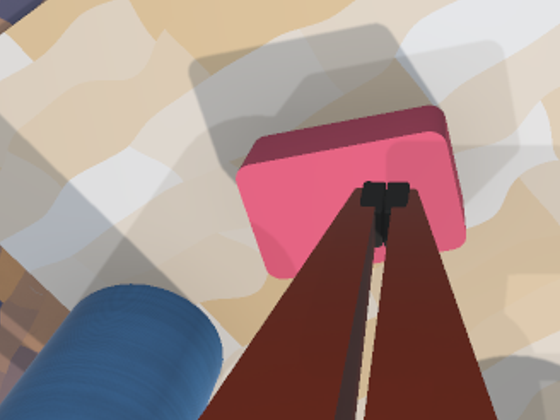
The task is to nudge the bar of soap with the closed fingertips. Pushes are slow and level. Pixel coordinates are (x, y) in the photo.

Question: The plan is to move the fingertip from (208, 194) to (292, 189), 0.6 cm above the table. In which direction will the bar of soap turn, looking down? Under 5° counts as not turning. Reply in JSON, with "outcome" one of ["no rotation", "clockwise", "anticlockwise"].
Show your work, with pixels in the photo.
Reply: In the photo, it goes mostly right.
The center of mass is at (356, 191). Projected to the push's height, it's at (358, 183).
The push's line passes through the center of mass.
Pushing right, through the center of mass, slides it with almost no turn.
Answer: {"outcome": "no rotation"}
